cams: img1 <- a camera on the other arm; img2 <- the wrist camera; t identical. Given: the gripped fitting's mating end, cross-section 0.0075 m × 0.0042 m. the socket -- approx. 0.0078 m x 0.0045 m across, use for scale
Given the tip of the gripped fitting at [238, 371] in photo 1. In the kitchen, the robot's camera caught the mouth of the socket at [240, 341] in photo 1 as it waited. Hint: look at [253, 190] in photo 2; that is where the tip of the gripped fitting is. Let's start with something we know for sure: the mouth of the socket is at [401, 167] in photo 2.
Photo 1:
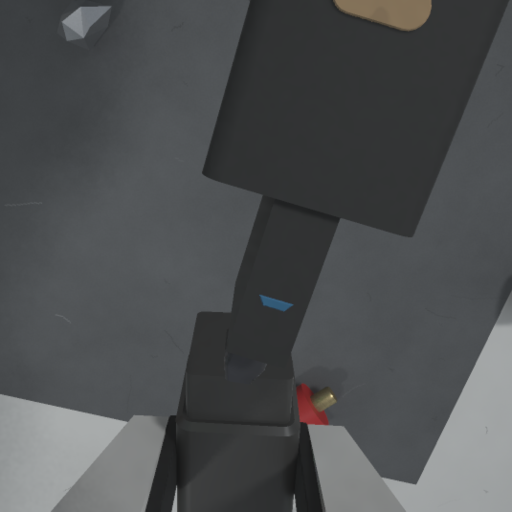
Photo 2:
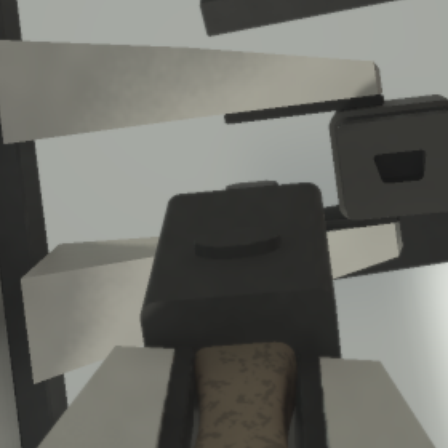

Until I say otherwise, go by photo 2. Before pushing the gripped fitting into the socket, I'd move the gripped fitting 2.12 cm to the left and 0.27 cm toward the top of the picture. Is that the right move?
Not yet. That move goes the wrong way. Tilt the gripped fitting's rear end 6 degrees to the left and 14 degrees toward the top of the picture, pivoting on its tip. Move the gripped fitting 2.12 cm to the right and 0.27 cm toward the top of the picture. Then guide it straight in.
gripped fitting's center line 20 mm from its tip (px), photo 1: [299, 192]
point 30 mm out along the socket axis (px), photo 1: [248, 139]
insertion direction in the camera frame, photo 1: [-0.02, 0.92, 0.38]
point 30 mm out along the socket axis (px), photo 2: [409, 198]
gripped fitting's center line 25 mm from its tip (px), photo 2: [250, 272]
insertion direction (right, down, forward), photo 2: [0.18, -0.01, 0.98]
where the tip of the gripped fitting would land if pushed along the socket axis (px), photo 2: [261, 181]
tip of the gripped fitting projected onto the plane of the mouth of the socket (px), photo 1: [236, 442]
